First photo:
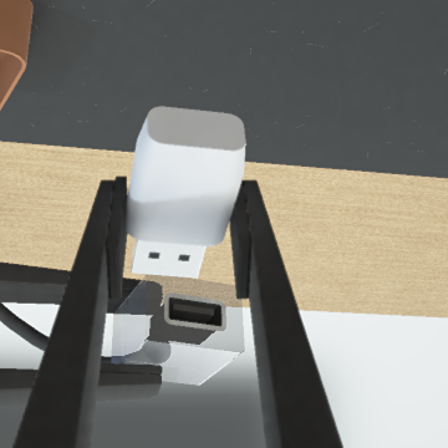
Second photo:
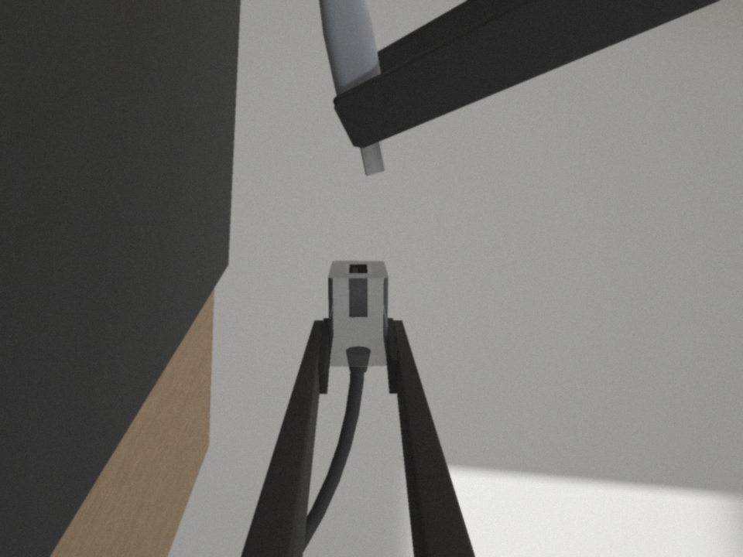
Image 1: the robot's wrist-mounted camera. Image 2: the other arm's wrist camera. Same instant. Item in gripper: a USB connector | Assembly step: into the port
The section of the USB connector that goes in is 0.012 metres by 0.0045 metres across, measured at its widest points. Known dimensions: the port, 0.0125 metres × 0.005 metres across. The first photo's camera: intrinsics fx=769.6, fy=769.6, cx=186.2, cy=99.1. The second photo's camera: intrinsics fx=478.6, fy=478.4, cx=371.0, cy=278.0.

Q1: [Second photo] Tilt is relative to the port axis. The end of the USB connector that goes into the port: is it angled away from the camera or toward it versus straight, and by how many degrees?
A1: Away from the camera, 12°
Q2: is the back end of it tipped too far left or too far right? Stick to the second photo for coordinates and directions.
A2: left
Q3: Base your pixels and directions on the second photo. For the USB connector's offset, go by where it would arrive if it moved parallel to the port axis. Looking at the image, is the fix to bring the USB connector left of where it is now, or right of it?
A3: The fix is to bring it left.
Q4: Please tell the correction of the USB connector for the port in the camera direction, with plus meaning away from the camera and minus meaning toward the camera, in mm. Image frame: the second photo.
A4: +17.2 mm
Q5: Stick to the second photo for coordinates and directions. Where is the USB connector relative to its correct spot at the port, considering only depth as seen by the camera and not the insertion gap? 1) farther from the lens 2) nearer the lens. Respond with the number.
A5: 2
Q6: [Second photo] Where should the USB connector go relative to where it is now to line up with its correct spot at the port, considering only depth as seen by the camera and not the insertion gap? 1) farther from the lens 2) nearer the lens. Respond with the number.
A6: 1
